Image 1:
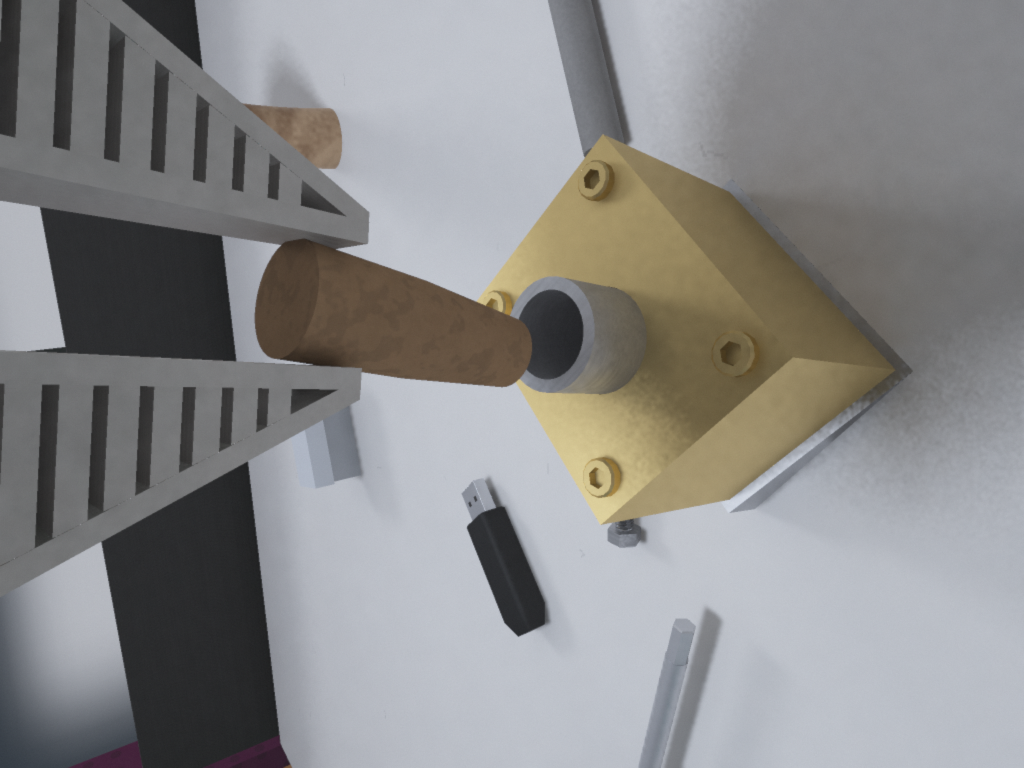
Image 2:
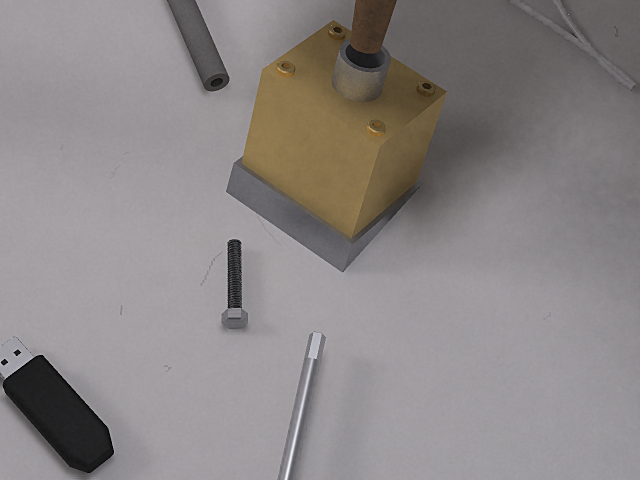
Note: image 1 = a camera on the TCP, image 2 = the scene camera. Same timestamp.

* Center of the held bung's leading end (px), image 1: (505, 352)
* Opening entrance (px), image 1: (548, 334)
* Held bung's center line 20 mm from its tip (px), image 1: (394, 324)
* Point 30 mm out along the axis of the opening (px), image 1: (382, 316)
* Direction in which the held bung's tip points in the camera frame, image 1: [0.69, 0.14, 0.71]
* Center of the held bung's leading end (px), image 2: (365, 44)
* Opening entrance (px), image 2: (365, 54)
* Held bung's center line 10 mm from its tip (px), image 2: (371, 18)
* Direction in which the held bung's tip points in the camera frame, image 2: [-0.18, 0.76, 0.62]
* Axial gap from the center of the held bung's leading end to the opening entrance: 7 mm
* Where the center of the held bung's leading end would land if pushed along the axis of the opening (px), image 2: (361, 60)
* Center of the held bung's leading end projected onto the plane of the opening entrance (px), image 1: (536, 354)
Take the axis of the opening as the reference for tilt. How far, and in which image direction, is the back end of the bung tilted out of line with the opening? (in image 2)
2° to the left
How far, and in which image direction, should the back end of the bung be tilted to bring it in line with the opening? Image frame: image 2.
2° to the right
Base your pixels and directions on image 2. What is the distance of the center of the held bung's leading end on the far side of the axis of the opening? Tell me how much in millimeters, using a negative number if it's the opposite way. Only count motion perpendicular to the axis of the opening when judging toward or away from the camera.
-4
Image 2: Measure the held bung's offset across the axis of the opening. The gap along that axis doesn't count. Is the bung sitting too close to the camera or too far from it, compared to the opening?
Too close
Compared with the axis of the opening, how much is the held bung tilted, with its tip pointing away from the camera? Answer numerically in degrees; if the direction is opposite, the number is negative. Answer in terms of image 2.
-6
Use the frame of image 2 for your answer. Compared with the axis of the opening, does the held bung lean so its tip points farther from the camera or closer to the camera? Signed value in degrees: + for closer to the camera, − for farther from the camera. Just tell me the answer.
6
